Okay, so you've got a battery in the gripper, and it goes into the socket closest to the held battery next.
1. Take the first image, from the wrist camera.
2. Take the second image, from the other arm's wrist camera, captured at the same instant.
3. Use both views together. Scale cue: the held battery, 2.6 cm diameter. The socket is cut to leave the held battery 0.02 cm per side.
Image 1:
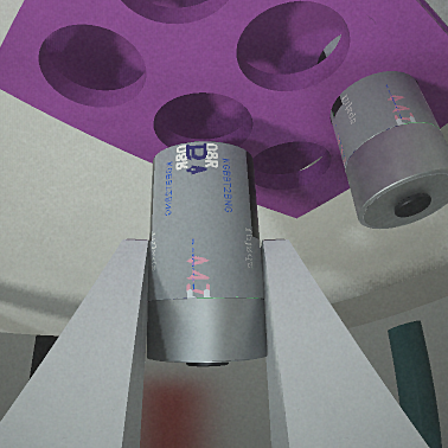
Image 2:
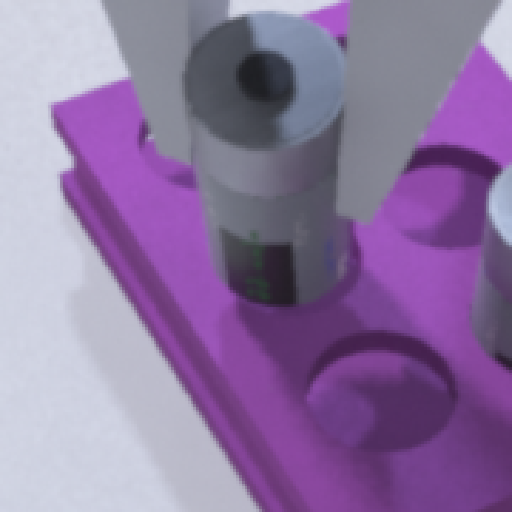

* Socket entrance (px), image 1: (203, 127)
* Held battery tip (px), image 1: (203, 163)
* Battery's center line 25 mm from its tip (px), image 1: (204, 256)
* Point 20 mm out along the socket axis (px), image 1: (203, 191)
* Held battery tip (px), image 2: (281, 244)
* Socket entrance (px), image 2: (290, 258)
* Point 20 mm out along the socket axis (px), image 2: (292, 184)
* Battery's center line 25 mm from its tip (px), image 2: (274, 167)
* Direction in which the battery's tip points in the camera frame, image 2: [0.01, 0.42, 0.91]
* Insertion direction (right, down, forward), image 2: [-0.05, 0.56, 0.82]
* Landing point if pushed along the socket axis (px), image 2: (280, 275)
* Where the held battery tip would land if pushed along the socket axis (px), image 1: (202, 137)
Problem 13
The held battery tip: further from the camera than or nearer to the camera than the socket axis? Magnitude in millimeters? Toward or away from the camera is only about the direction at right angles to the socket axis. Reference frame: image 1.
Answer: 4.4 mm further
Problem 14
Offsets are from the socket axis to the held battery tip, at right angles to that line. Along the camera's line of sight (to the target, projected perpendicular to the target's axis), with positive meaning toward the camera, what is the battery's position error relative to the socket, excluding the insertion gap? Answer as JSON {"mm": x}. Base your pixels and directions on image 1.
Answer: {"mm": -4.4}
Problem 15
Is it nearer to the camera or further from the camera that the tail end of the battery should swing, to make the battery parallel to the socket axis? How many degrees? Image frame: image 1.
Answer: 10.3° nearer
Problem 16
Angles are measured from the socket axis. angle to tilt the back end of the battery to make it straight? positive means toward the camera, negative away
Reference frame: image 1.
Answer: +10.3°
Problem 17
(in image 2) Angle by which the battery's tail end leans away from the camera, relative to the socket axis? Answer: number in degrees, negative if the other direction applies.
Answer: -9.8
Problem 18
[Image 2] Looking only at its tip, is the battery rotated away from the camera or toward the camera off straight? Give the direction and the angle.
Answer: Away from the camera, 9.8°
